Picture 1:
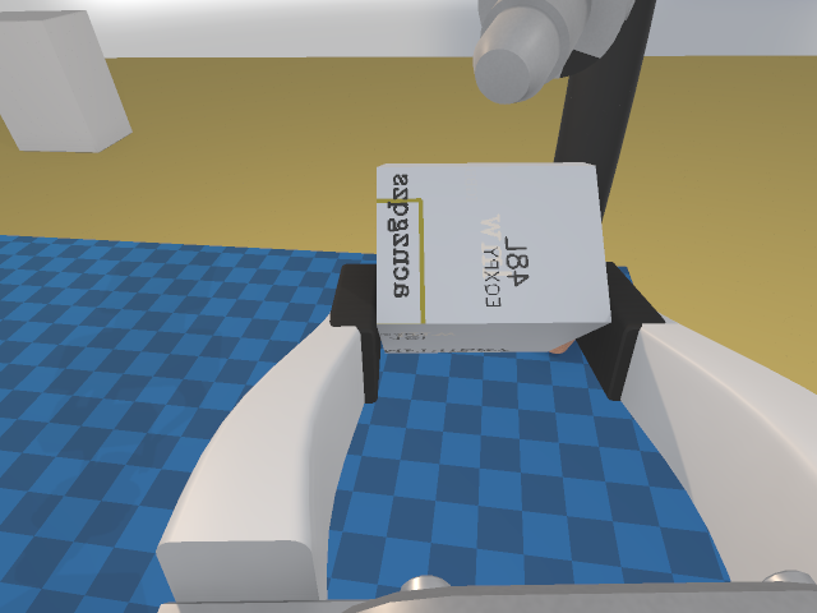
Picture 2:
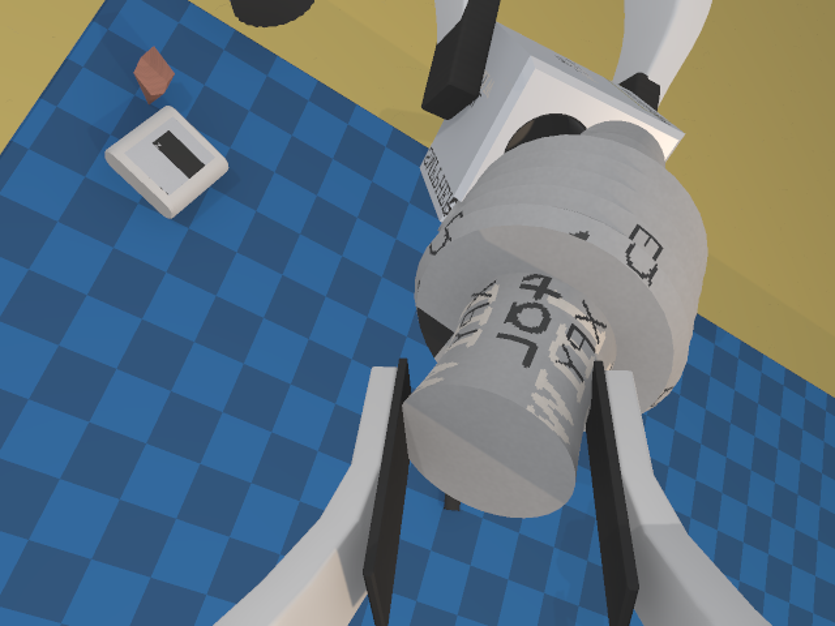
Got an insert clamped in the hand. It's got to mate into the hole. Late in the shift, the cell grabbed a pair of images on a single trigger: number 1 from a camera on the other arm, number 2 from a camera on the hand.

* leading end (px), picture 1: (501, 77)
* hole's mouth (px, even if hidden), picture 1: (501, 197)
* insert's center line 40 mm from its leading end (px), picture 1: (548, 5)
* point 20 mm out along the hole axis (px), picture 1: (497, 129)
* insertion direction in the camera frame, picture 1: [0.01, 0.98, -0.22]
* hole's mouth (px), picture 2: (547, 159)
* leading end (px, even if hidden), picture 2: (620, 154)
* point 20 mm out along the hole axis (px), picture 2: (573, 193)
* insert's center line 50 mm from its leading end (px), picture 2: (560, 284)
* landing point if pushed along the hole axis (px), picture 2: (580, 113)
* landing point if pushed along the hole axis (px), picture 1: (507, 172)
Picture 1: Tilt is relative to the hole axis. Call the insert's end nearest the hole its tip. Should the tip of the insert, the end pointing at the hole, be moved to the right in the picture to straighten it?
Yes
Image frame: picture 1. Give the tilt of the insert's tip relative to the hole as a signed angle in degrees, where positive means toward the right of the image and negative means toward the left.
-21.6°
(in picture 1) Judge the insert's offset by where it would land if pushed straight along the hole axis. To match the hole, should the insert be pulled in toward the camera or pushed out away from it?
Pushed out
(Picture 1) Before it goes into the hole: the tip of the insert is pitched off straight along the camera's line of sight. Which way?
Toward the lens
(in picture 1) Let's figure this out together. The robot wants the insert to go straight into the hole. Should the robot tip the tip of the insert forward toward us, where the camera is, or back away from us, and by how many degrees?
Back away from us, 25.6 degrees.
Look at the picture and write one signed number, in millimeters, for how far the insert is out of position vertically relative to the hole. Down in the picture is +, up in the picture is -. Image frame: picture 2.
-12 mm
